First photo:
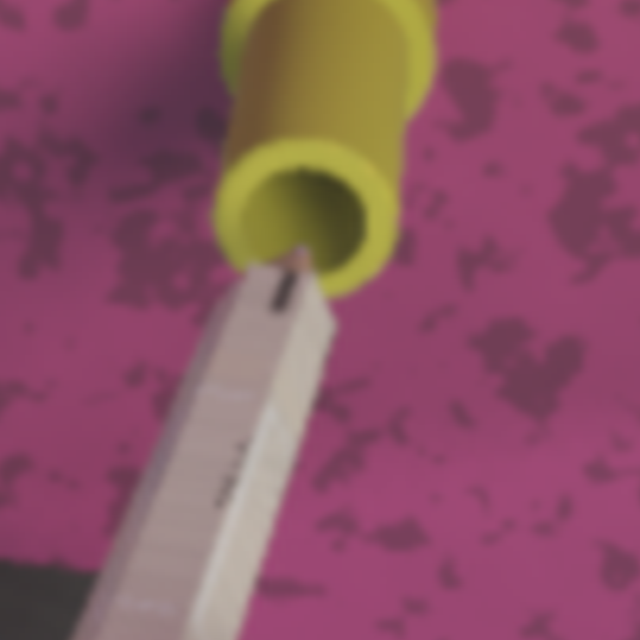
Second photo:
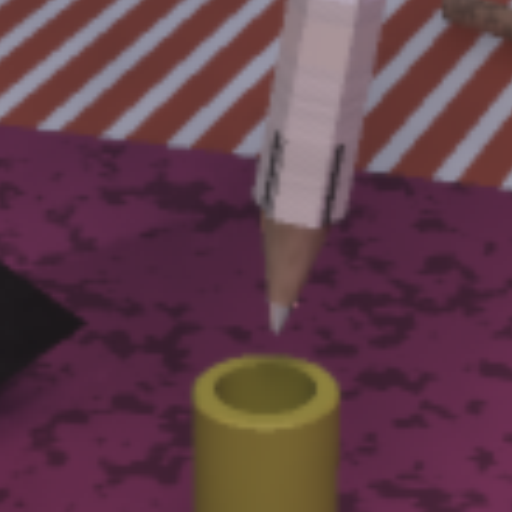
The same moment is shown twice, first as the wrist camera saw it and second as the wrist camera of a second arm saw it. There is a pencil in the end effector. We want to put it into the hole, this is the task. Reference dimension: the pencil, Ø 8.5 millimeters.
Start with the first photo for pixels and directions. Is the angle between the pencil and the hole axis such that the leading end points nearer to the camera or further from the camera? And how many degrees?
Further, 8°
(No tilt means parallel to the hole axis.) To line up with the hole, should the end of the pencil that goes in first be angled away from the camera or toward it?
toward
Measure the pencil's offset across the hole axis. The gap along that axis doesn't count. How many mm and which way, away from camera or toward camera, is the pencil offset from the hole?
1.2 mm toward the camera.
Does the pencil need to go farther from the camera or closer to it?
Farther from the camera, by 1.2 mm.
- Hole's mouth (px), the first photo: (305, 222)
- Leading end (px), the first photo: (299, 251)
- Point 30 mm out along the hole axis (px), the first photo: (277, 435)
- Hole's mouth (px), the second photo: (265, 388)
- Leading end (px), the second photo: (276, 329)
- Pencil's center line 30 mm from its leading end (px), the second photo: (330, 35)
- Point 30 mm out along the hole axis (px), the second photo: (265, 95)
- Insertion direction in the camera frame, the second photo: [-0.02, 0.89, 0.46]
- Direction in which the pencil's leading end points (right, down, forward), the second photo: [-0.18, 0.87, 0.46]
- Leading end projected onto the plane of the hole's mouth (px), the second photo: (276, 392)
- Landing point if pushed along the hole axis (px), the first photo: (305, 209)
